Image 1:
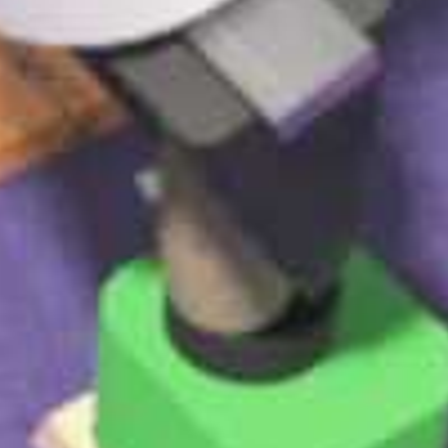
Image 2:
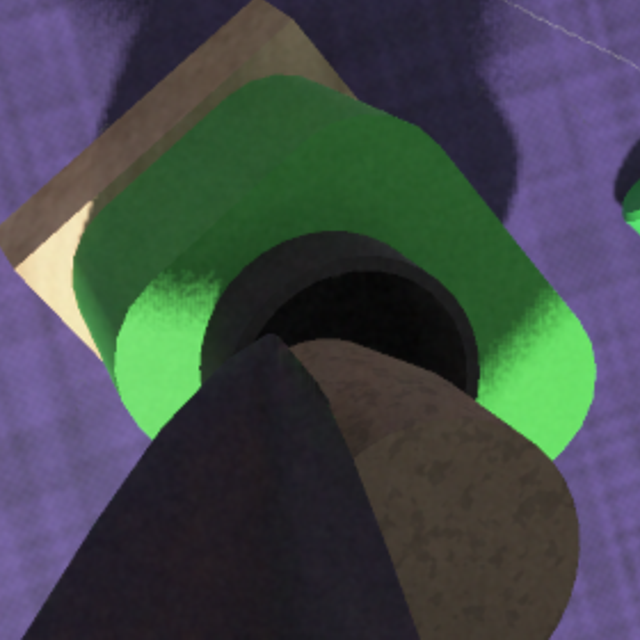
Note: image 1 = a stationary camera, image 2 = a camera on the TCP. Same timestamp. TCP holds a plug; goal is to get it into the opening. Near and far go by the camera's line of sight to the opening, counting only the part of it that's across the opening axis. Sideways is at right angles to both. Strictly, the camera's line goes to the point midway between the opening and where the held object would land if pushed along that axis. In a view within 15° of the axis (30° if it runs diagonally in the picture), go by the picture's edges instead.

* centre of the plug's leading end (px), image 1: (227, 288)
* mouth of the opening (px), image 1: (254, 278)
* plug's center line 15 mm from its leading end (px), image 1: (235, 227)
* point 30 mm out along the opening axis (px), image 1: (272, 154)
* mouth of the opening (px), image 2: (355, 388)
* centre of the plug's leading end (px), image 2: (318, 426)
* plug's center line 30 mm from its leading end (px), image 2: (432, 566)
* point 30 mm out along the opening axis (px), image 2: (477, 516)
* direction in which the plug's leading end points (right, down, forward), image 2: [-0.28, -0.14, 0.95]
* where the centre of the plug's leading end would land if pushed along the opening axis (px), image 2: (316, 423)
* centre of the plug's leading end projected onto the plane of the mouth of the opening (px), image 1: (227, 291)

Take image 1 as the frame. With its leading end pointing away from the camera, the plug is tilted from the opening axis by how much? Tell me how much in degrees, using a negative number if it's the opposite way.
0

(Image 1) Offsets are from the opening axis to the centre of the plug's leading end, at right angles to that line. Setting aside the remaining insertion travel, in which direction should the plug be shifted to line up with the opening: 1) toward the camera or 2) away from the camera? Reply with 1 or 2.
2

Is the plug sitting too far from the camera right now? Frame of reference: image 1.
No

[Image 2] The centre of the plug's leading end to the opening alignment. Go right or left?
right

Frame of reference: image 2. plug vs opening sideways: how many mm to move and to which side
6 mm, right
